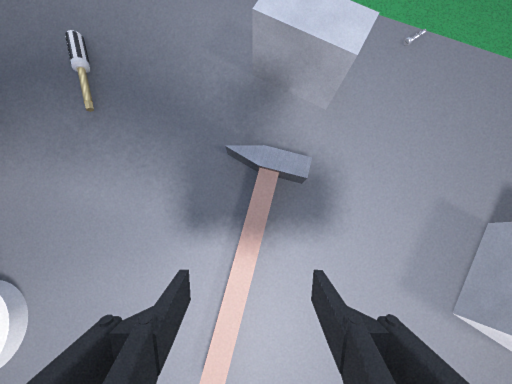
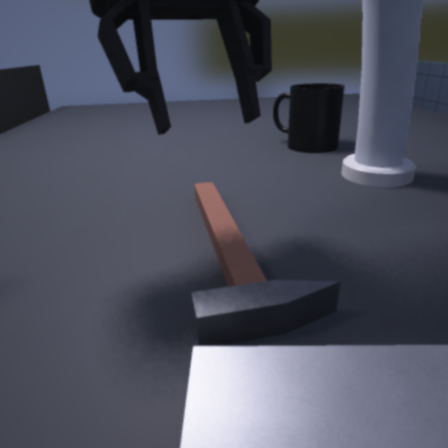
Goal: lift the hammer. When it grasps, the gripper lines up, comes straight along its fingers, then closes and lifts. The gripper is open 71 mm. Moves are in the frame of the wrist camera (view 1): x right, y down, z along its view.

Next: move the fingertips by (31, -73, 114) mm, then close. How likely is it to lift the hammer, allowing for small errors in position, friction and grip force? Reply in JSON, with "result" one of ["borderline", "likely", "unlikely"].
{"result": "likely"}

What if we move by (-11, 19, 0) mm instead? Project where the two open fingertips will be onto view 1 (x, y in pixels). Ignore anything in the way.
(170, 318) and (292, 318)

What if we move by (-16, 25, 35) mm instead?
(183, 297) and (278, 297)
